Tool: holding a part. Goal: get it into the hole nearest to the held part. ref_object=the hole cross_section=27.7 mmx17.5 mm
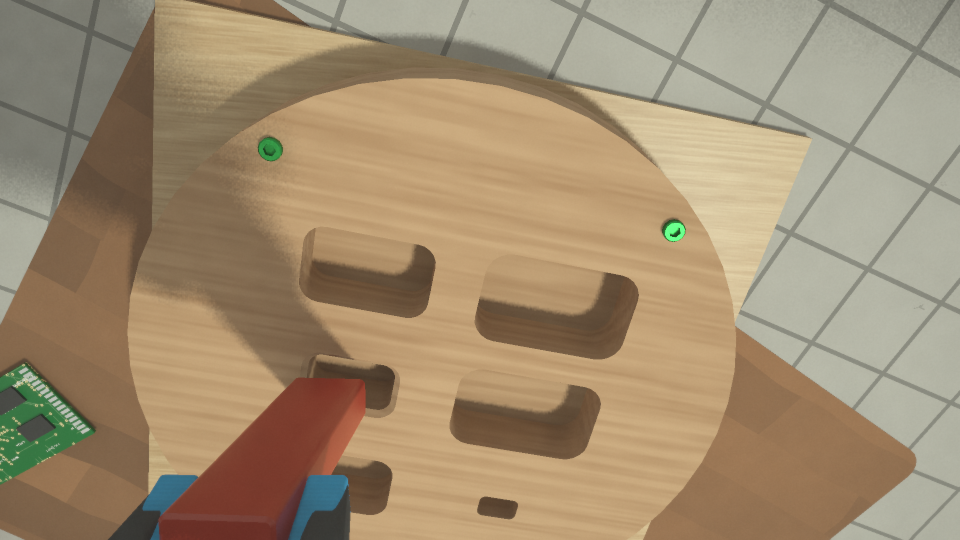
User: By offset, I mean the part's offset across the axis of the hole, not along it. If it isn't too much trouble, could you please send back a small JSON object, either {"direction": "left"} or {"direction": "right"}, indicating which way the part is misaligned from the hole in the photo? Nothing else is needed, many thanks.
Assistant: {"direction": "left"}
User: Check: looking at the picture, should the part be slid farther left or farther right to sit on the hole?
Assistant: Farther right
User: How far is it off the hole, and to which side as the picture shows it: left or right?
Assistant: 5 mm to the left
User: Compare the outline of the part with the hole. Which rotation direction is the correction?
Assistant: Clockwise
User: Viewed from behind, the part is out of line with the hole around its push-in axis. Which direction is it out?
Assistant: Counterclockwise
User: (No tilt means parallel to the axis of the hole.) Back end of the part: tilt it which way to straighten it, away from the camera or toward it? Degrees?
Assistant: Away from the camera, 14.1°
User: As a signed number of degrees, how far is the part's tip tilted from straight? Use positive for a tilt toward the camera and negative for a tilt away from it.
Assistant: -14.1°
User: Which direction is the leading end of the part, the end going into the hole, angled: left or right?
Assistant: right
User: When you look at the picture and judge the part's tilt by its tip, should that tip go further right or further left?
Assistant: The tip should go further left.
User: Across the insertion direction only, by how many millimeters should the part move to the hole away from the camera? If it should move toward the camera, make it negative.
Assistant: -2 mm
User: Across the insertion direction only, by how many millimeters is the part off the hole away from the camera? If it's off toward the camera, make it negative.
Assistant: +2 mm
